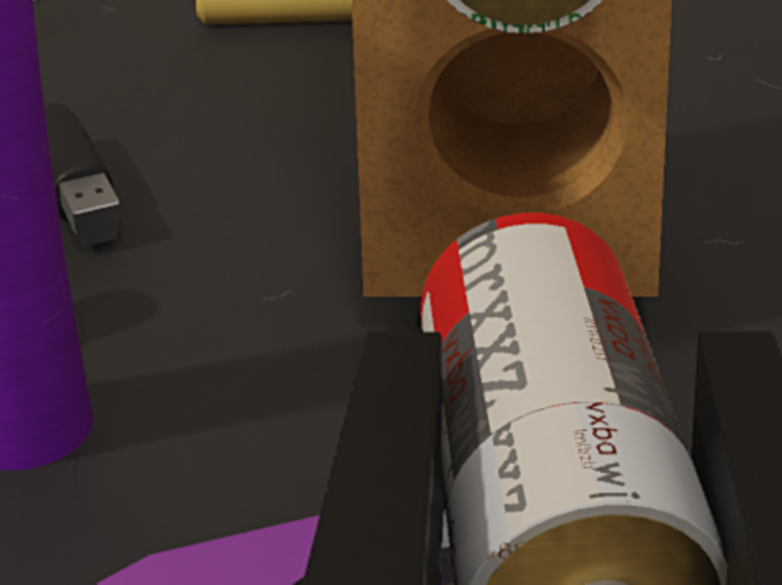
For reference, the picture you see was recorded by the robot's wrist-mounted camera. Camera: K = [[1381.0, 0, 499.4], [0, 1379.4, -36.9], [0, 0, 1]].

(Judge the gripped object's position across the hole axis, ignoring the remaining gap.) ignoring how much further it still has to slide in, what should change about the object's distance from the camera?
make it closer
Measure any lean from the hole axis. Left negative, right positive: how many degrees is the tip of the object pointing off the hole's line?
-7°
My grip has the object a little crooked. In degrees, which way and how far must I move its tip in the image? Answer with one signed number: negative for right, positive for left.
-7°
